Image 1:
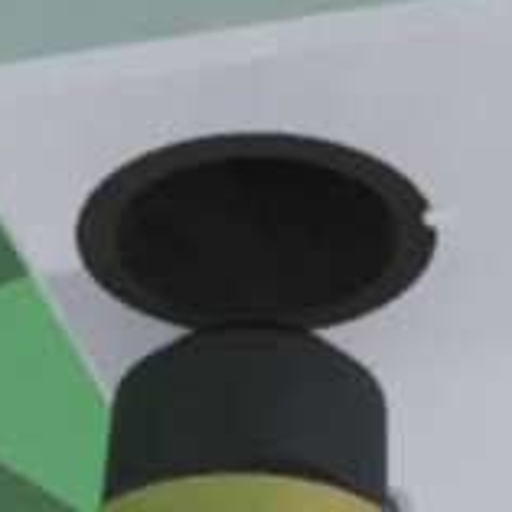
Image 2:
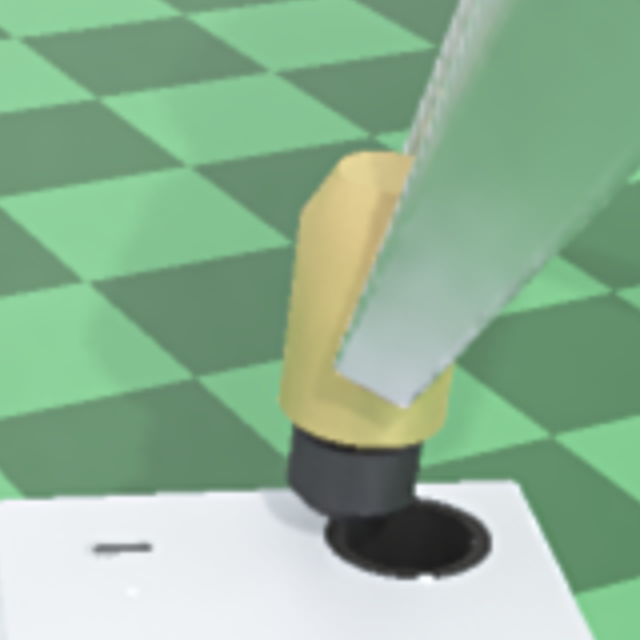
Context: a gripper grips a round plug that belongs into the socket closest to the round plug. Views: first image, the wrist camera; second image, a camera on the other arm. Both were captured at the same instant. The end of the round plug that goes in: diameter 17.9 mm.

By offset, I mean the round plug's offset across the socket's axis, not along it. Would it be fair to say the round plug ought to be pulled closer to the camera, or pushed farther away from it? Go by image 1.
pulled
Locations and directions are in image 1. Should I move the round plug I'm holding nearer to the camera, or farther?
I should move it nearer.
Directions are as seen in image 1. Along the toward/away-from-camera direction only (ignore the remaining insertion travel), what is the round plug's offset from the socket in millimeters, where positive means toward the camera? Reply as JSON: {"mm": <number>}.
{"mm": -9}
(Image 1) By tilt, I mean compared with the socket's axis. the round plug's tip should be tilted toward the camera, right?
yes
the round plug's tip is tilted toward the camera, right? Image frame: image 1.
no
